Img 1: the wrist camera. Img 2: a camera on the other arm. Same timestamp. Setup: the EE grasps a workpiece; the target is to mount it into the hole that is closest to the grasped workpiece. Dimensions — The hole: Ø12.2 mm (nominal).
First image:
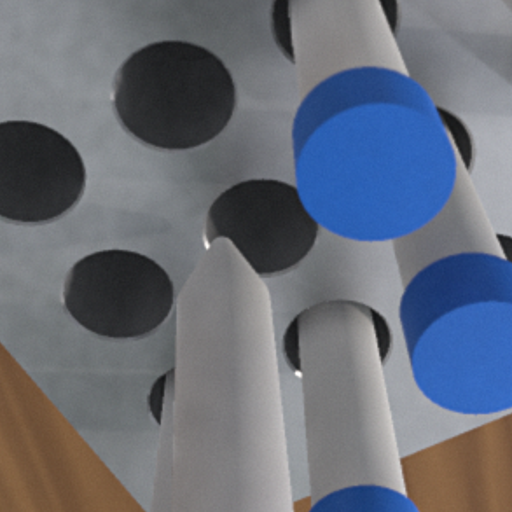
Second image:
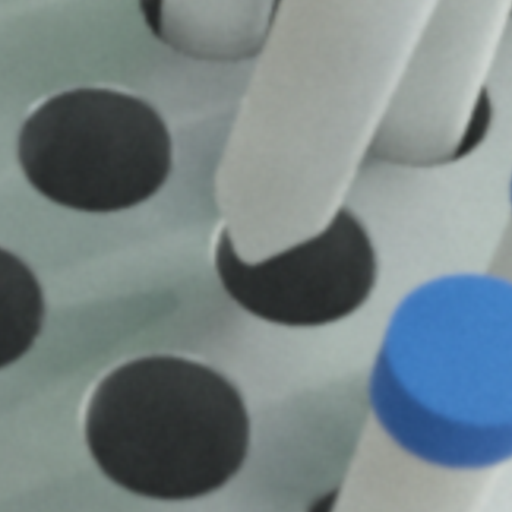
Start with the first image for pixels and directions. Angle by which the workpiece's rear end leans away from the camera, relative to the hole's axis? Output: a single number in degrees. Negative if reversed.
4

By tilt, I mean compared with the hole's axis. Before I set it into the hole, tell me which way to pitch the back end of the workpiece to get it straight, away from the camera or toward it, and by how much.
Toward the camera by 4°

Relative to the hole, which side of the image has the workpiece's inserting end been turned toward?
Left

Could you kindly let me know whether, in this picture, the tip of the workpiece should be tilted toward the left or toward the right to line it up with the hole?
The tip should be tilted toward the right.

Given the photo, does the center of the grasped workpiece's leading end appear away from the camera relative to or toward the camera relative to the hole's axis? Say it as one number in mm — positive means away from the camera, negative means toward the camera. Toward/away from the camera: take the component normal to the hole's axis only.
-0.3
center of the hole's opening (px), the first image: (261, 229)
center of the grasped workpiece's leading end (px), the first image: (221, 245)
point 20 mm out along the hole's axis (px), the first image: (265, 374)
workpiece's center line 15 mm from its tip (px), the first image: (226, 363)
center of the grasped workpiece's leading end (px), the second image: (250, 251)
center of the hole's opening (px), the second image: (295, 256)
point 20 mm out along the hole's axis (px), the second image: (342, 91)
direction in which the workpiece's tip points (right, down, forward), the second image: [-0.04, 0.44, 0.90]
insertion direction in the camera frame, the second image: [0.04, 0.48, 0.88]
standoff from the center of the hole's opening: 3.0 mm
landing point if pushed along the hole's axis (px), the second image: (244, 273)
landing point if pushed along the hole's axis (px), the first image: (222, 227)

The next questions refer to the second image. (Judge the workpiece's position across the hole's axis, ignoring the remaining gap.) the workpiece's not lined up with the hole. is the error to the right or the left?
to the left
